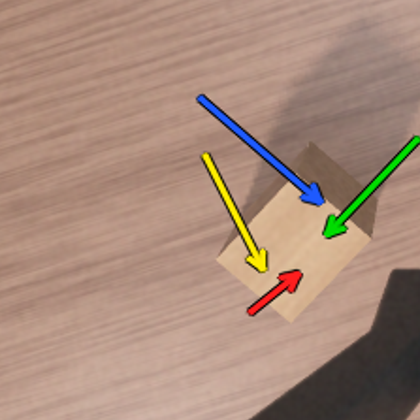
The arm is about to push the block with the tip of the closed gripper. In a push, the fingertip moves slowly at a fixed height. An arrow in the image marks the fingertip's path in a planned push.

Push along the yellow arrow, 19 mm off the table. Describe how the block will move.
It slides, and turns counterclockwise by about 45° (seen from above).
